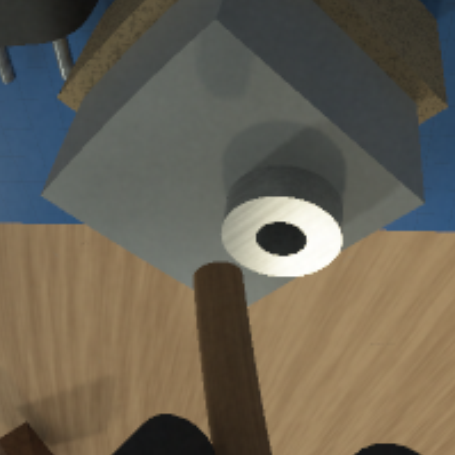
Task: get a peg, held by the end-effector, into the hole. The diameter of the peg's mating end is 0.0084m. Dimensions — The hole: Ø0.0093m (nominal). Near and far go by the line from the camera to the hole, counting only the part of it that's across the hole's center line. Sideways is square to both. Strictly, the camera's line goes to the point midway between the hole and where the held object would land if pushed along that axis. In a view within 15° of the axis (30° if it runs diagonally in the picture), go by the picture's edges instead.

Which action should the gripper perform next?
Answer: Tilt the peg's tail end 12° left, pivoting on its tip. Shift the peg 10.1 mm right and 2.2 mm away from the camera. Then slide it straight in.
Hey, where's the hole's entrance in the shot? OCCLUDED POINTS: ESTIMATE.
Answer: [281, 239]
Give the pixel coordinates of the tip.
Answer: [218, 277]
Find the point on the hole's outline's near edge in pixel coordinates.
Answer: [284, 222]
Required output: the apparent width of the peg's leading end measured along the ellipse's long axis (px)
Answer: 50 px
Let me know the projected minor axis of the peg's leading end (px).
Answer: 30 px
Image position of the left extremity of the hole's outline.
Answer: [255, 236]
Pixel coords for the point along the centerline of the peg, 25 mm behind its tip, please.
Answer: [236, 418]
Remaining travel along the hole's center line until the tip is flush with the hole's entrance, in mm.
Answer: 11.5 mm
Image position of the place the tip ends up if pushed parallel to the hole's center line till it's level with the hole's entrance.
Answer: [226, 223]
